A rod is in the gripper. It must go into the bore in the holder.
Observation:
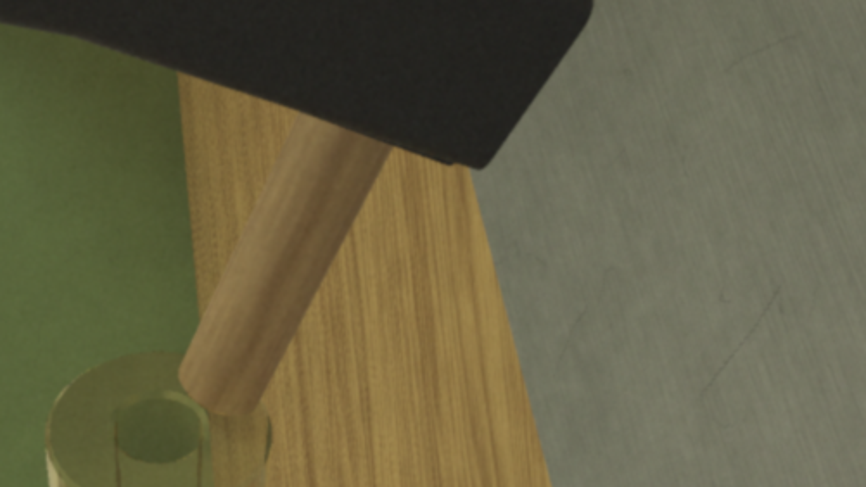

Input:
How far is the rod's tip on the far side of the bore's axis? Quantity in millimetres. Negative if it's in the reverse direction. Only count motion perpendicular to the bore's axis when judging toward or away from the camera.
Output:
2.5
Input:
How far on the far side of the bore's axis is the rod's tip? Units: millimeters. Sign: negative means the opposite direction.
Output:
2.5
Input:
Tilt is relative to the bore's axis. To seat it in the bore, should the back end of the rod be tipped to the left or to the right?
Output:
left
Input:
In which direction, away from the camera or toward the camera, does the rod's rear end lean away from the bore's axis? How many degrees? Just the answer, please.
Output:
Away, 8 deg
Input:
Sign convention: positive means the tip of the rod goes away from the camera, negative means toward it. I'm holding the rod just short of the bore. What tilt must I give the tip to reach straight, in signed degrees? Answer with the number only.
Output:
8
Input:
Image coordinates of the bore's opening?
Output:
(158, 425)
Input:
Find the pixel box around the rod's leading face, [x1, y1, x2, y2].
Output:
[182, 367, 249, 415]
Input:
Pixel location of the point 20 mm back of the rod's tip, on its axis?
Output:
(317, 186)
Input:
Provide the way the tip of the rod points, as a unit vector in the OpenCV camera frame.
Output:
[-0.34, 0.78, 0.52]
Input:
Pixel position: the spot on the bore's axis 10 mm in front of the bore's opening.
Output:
(158, 334)
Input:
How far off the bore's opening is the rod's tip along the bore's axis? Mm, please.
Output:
1.6 mm
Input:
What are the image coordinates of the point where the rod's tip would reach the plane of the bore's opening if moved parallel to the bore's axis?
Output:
(215, 404)
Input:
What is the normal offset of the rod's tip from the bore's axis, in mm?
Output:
5.3 mm
